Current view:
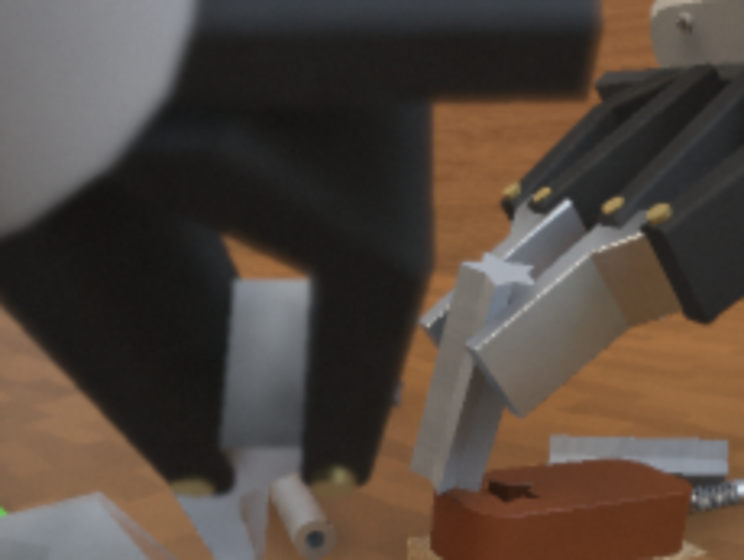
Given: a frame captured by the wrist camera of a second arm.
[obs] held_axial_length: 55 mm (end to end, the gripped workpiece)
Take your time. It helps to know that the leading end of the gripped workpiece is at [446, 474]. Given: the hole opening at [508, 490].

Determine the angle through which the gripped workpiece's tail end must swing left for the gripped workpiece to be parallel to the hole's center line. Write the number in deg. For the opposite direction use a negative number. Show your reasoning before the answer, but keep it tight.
Tip at [446, 474]
50 mm back along its center line: [497, 291]
If it were straight, that would be at [460, 271]
The difference has a component of 39.8 px right
At about 4.41 px/mm, that's 39.8 / 4.41 = 9.0 mm
Its tail end leans asin(9.0 / 50) = 10° that way, so its tip points left
=> 10
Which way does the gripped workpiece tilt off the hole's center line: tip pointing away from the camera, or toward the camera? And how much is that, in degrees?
Away, 16°
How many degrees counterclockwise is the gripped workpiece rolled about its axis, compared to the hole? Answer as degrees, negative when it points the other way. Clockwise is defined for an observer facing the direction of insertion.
-4
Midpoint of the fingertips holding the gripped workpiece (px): [468, 368]
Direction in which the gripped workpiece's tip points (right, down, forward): [-0.19, 0.78, 0.59]
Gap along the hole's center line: 5.7 mm
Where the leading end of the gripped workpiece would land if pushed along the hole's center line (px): [444, 495]
